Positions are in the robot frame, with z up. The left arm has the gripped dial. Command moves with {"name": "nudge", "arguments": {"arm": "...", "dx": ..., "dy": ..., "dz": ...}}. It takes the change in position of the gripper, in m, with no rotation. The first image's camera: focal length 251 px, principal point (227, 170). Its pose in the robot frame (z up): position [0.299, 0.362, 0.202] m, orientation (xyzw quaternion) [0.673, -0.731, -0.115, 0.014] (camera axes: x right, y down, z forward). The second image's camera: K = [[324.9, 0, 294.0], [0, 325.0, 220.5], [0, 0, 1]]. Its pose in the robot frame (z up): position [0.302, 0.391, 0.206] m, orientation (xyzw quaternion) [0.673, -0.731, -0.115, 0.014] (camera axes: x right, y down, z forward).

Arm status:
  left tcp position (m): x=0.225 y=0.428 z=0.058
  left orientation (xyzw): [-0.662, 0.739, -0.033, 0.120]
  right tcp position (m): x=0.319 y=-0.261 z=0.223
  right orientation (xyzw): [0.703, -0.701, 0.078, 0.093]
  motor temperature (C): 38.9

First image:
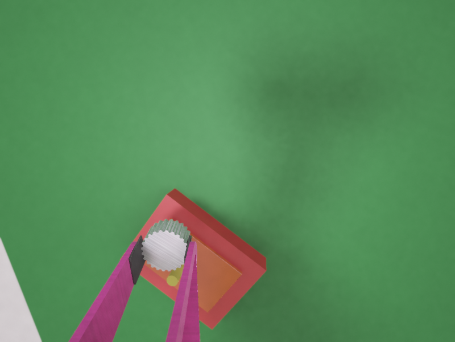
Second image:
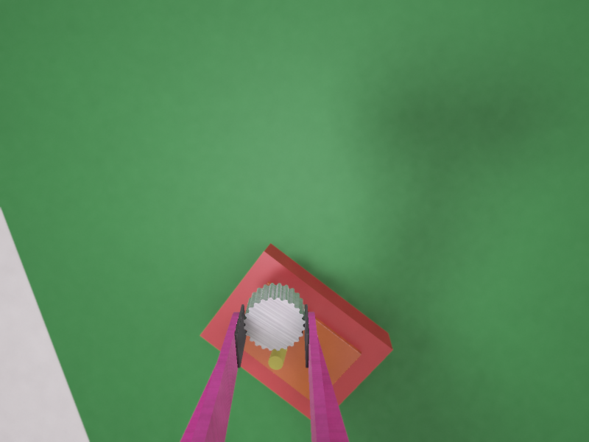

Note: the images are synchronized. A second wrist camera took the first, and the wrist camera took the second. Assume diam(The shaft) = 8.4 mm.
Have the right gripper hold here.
{"name": "nudge", "arguments": {"arm": "right", "dx": 0.000, "dy": 0.000, "dz": 0.000}}
